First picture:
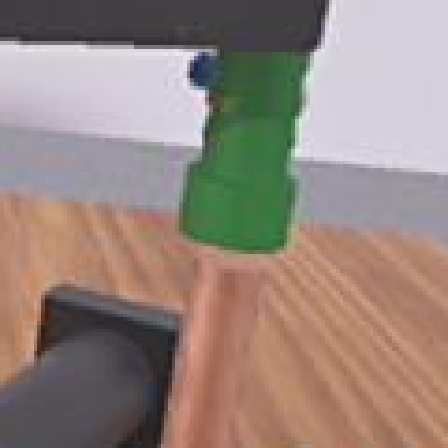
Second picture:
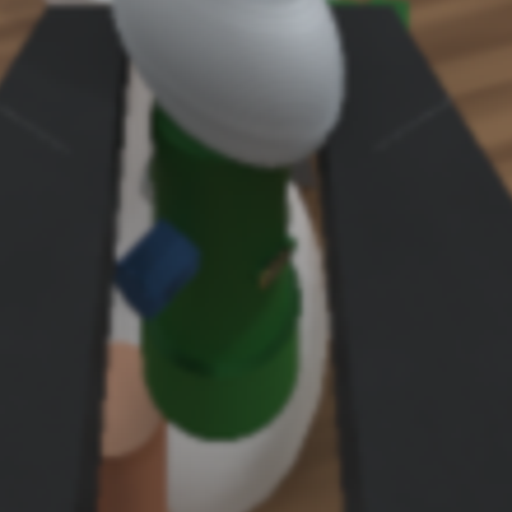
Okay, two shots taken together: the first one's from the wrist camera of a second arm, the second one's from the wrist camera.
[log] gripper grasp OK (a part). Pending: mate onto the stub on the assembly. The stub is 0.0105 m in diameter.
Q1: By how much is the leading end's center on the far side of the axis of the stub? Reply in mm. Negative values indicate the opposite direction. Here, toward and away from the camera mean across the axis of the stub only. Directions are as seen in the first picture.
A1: -10.5
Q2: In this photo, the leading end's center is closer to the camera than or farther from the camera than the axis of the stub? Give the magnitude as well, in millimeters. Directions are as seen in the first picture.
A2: 10.5 mm closer
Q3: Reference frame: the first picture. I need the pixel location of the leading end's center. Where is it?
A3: (231, 237)
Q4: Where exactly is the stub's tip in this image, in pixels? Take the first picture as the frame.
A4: (230, 259)
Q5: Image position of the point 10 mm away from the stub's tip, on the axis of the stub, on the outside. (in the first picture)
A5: (243, 192)
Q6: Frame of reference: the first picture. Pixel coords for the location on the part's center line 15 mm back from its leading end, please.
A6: (250, 128)
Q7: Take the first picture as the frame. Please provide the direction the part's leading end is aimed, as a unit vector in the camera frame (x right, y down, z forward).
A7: [-0.13, 0.94, 0.30]
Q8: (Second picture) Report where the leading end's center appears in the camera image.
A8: (220, 357)
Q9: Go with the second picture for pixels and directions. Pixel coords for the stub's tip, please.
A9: (111, 396)
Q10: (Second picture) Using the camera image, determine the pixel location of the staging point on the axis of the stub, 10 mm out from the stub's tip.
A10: (108, 324)
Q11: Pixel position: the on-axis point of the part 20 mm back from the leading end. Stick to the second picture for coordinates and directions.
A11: (220, 204)
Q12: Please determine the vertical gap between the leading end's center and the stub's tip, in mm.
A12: 5.9
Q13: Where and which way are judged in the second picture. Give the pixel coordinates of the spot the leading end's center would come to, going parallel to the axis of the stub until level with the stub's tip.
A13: (220, 400)
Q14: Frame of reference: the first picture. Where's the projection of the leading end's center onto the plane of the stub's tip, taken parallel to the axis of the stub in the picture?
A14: (223, 279)
